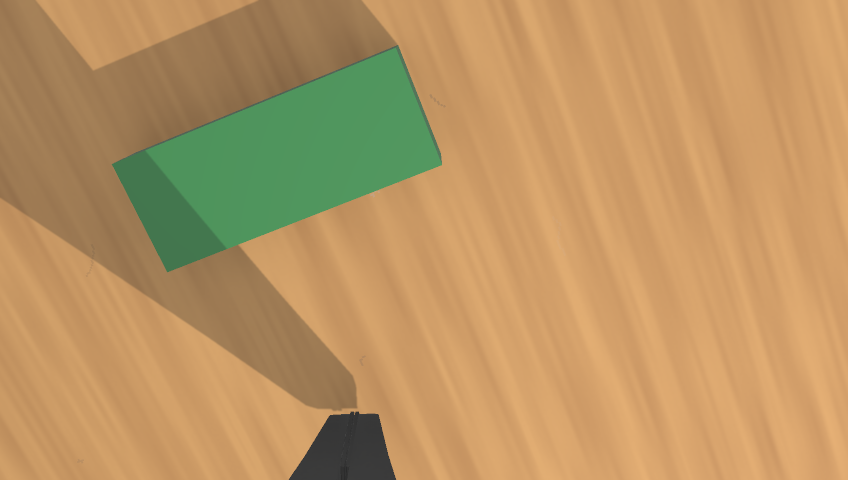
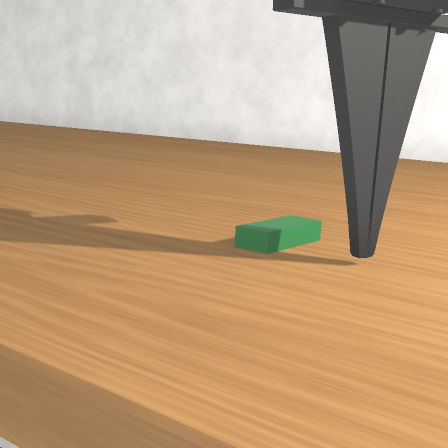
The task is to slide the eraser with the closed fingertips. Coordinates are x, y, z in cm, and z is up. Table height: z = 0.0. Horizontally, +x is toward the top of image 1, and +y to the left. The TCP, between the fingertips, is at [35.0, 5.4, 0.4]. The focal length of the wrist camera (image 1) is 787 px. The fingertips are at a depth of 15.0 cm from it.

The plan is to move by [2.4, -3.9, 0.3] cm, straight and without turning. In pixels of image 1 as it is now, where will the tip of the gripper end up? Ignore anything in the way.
[569, 313]

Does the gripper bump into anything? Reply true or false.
false
